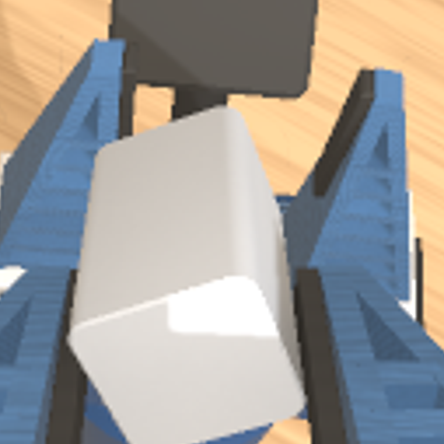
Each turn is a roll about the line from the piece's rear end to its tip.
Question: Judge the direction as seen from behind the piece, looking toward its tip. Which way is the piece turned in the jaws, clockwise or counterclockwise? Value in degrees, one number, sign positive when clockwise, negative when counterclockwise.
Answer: -20
